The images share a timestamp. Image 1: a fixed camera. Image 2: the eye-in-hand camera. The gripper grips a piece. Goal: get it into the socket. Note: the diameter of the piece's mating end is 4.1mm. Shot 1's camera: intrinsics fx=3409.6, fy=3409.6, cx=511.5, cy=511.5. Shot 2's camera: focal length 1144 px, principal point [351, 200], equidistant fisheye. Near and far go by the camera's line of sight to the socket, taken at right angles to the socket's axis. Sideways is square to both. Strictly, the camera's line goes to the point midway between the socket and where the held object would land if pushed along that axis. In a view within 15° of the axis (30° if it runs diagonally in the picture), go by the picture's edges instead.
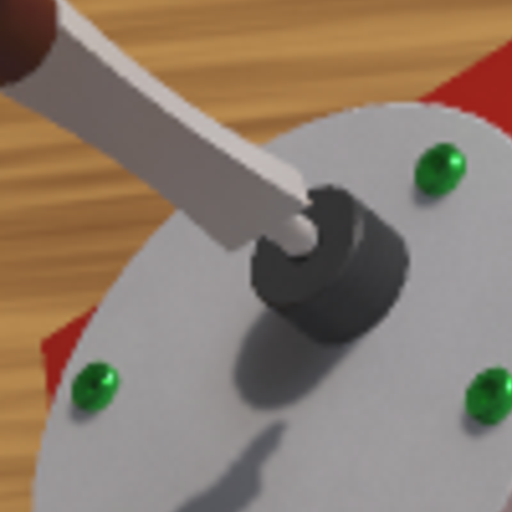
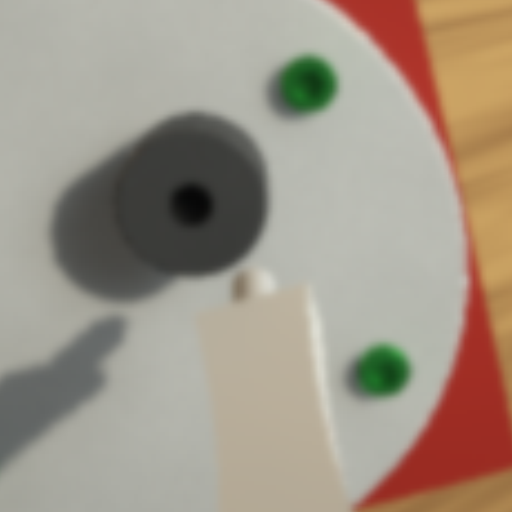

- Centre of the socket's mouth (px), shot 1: [303, 245]
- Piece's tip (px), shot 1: [307, 243]
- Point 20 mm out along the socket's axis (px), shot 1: [190, 155]
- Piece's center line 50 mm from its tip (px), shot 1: [24, 41]
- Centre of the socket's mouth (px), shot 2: [191, 205]
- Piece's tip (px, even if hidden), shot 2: [251, 279]
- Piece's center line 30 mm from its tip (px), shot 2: [278, 459]
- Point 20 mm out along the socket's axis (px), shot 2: [176, 266]
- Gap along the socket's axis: 6.6 mm
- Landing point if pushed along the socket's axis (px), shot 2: [251, 259]
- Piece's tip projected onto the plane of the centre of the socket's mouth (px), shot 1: [343, 272]

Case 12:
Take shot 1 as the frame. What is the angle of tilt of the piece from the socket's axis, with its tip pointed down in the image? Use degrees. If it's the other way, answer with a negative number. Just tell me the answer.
-2.2

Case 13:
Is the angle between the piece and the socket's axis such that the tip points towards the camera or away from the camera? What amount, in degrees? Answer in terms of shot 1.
Away, 8.4°

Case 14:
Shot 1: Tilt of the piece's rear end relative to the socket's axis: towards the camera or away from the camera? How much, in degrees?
Towards, 8.4°

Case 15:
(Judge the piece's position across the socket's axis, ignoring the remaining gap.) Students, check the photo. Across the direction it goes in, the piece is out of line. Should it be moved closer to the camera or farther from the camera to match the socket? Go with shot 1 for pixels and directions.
Farther

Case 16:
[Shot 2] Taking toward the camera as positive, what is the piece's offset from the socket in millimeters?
-4.8 mm

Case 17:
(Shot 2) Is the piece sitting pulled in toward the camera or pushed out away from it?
Pushed out away from the camera, 4.8 mm.
